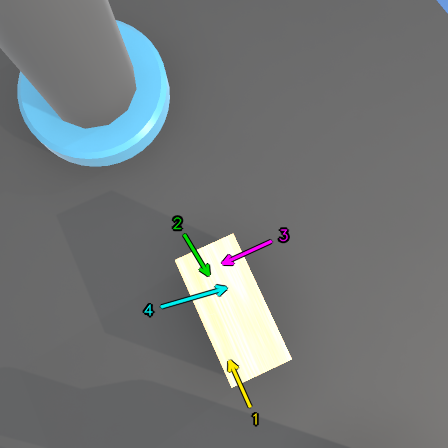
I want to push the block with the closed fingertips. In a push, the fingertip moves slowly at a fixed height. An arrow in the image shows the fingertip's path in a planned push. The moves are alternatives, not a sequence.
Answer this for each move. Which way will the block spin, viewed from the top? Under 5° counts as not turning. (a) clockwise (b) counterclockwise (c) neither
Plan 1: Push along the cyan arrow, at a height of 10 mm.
a
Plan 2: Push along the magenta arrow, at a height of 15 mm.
b
